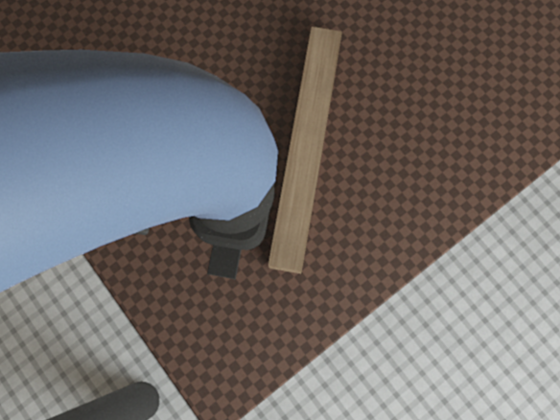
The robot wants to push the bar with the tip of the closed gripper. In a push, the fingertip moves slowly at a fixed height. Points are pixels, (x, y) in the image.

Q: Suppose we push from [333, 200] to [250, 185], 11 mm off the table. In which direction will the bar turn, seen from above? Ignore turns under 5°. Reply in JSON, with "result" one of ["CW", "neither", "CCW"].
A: {"result": "CW"}

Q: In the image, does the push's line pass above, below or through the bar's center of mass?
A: Below it

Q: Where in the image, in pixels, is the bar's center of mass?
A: [306, 147]

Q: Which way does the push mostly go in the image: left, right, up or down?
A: left
